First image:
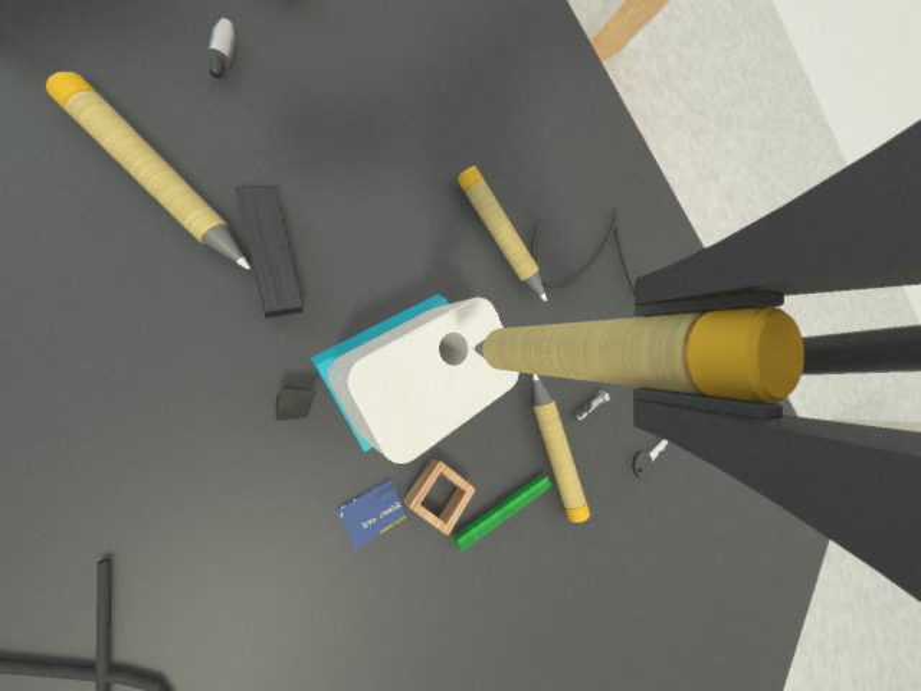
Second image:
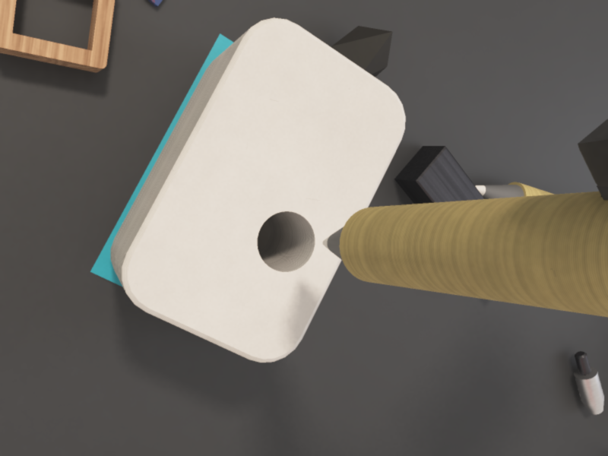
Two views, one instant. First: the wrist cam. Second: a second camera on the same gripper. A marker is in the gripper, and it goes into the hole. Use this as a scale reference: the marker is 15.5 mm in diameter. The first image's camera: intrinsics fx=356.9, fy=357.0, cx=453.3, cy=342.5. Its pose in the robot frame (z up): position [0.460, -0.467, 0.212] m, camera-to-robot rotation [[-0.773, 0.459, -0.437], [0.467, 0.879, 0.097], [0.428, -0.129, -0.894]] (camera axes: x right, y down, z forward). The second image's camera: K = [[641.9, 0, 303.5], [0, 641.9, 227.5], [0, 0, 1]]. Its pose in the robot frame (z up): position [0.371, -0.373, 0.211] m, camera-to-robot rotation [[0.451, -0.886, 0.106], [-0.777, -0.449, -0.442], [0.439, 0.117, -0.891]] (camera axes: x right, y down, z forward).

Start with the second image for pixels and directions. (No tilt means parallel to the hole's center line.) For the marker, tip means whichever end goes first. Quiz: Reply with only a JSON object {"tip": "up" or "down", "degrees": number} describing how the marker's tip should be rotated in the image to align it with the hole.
{"tip": "up", "degrees": 4}
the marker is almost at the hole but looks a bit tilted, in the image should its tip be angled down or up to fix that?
its tip should be angled up.
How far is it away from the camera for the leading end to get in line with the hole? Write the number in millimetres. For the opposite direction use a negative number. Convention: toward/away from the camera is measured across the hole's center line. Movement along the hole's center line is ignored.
-1.8
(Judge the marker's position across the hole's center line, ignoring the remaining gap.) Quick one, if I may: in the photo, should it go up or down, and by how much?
Down, 2.0 mm
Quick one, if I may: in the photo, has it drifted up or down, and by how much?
Up, 2.0 mm
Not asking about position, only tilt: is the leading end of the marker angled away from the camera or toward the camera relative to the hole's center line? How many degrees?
3° toward
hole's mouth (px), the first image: (454,348)
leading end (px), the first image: (473,348)
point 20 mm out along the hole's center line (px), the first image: (475,348)
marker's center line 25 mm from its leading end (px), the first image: (504,349)
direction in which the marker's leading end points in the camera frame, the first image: [-0.40, 0.00, 0.92]
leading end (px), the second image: (325,242)
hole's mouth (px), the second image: (286,241)
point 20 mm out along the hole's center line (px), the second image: (312,248)
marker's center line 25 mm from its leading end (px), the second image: (378,244)
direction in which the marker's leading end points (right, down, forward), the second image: [-0.40, 0.00, 0.92]
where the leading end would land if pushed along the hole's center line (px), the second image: (294,235)
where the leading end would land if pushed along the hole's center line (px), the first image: (449,348)
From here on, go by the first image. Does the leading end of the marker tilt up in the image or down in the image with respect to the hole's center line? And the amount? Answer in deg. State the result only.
1° up
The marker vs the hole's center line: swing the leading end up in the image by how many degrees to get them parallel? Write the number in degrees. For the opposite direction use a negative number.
-1
